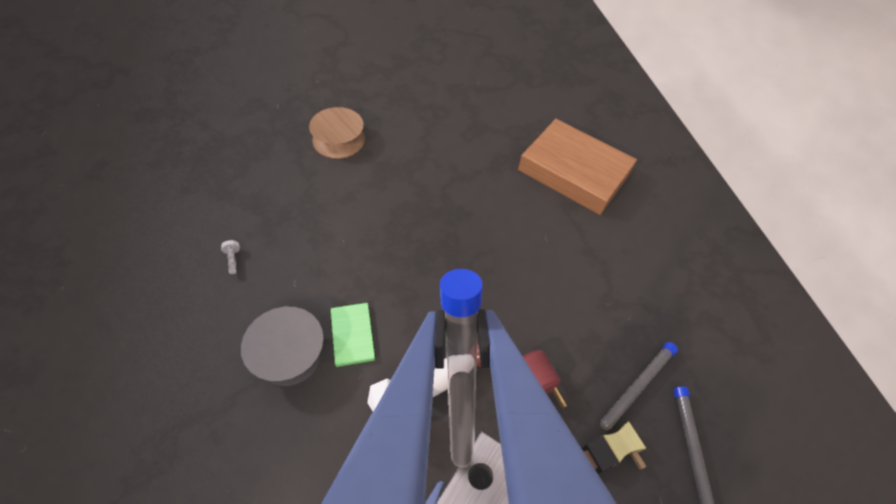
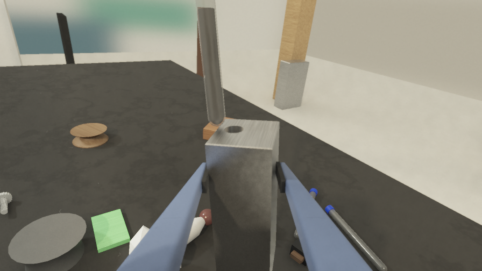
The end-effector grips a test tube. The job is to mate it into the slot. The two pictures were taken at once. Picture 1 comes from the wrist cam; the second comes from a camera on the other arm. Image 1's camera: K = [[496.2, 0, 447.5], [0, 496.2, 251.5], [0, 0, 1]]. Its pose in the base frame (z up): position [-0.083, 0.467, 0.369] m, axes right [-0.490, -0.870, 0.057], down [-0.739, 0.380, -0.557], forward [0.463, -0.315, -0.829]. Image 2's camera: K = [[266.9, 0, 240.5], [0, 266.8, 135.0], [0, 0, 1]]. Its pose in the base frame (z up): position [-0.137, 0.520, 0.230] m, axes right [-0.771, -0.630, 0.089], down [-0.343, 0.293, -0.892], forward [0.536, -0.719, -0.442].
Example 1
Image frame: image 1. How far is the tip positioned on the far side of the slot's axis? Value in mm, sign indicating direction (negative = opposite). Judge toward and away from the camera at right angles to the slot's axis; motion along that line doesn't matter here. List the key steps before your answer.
Image 1: tip at (462, 460), slot at (480, 476)
Image 2: tip at (217, 126), slot at (234, 129)
Let g be the gap along the axis, d the offset away from image 1's camera, and s the offset to the right in image 1
s ≈ -6.7 mm
In image 1 it looks 4.8 mm out along the axis: 0.25 g + 0.97 d + 0.06 s = 4.8
In image 2 it looks 1.9 mm out along the axis: 0.93 g + 0.36 d + 0.11 s = 1.9
Solving: g = 0.8 mm, d = 5.1 mm
Answer: 5.1
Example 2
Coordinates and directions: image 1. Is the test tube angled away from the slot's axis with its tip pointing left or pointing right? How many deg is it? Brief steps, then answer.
Tip at (462, 460)
50 mm back along its center line: (461, 385)
If it were straight, that would be at (460, 408)
The difference has a component of 1.1 px right
At about 3.4 px/mm, that's 1.1 / 3.4 = 0.3 mm
Its tail end leans asin(0.3 / 50) = 0° that way
Answer: 0 deg
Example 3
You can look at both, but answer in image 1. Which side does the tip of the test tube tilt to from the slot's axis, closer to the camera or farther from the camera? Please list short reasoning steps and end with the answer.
If it were straight, the test tube would be seen about 16° from end-on
It's seen about 25° from end-on
Its tail end leans 25 - 16 = 9° farther from the camera, so its tip points closer to the camera
Answer: closer
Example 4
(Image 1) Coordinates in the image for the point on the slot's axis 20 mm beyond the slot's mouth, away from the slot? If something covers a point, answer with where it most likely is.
(481, 459)
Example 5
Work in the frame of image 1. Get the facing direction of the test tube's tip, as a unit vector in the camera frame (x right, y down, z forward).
[0.02, 0.73, 0.68]
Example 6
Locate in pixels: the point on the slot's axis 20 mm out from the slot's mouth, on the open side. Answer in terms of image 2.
(232, 87)
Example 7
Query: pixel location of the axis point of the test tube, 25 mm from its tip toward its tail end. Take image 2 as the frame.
(212, 73)
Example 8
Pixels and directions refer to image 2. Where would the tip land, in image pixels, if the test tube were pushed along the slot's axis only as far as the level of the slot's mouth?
(217, 127)
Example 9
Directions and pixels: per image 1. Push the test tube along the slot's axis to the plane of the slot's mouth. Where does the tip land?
(462, 460)
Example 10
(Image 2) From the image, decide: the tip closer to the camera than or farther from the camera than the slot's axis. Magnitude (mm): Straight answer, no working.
3.2 mm farther
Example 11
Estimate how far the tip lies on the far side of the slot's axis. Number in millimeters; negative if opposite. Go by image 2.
3.2
